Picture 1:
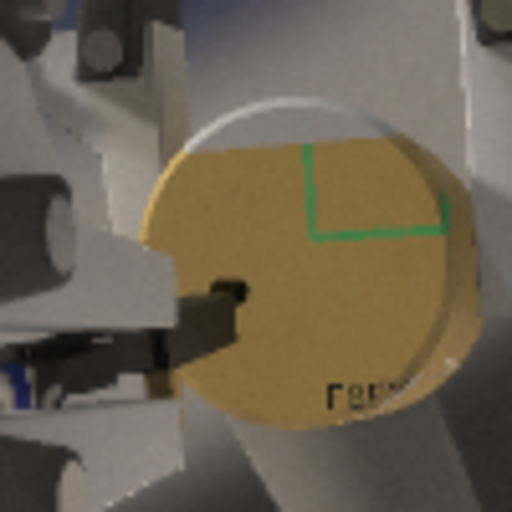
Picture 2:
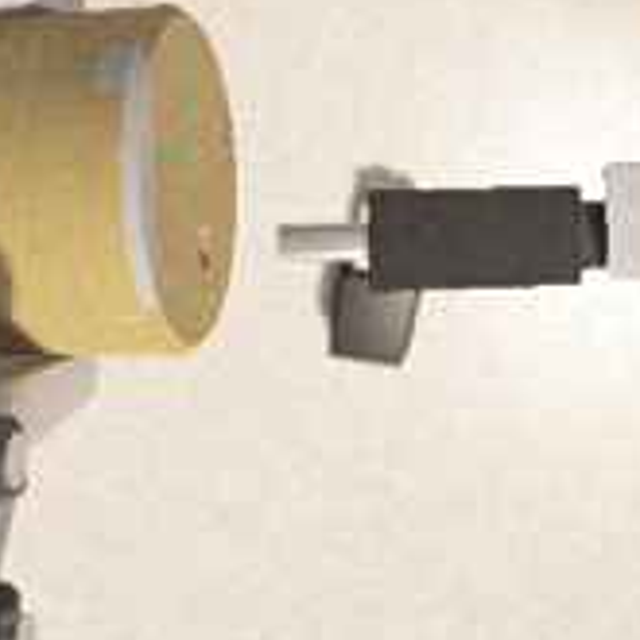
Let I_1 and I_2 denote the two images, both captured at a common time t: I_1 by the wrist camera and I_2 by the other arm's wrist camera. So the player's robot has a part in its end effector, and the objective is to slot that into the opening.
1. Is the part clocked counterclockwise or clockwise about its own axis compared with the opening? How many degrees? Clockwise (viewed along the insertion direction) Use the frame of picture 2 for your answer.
Hard to tell from this view: probably between 21° clockwise and 11° counterclockwise. A closer look or another angle would help.
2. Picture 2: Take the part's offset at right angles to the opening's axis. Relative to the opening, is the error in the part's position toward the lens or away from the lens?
Away from the lens
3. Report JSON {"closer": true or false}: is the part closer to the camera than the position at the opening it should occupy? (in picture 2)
{"closer": false}
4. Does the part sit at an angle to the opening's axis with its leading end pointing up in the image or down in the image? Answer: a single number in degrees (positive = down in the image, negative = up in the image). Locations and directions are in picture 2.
1
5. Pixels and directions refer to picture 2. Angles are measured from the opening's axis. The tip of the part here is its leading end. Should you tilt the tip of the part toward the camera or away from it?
away
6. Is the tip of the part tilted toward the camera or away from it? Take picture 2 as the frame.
toward
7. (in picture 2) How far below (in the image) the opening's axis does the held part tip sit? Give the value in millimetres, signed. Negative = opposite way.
0
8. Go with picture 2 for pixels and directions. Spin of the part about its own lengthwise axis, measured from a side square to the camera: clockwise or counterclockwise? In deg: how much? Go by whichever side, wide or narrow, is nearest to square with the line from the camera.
Can't tell exactly from this view: probably between 31° clockwise and 15° counterclockwise. I'd look again from closer, or from another side.
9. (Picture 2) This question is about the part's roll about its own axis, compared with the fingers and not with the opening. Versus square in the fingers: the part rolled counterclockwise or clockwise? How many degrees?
Can't tell exactly from this view: probably between 14° clockwise and 18° counterclockwise. I'd look again from closer, or from another side.
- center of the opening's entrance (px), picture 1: [229, 292]
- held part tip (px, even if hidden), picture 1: [212, 310]
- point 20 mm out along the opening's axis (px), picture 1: [163, 286]
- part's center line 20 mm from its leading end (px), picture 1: [144, 334]
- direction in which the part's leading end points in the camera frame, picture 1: [0.27, -0.17, 0.95]
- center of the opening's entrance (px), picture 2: [204, 247]
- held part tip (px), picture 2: [277, 242]
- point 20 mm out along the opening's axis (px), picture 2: [416, 244]
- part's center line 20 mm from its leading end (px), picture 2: [490, 236]
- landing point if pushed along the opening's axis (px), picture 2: [210, 244]
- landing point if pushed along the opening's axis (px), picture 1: [232, 312]
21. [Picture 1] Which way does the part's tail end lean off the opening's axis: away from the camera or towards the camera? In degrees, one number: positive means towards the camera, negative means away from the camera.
1
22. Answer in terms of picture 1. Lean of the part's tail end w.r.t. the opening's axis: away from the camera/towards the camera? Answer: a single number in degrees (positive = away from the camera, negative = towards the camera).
-1
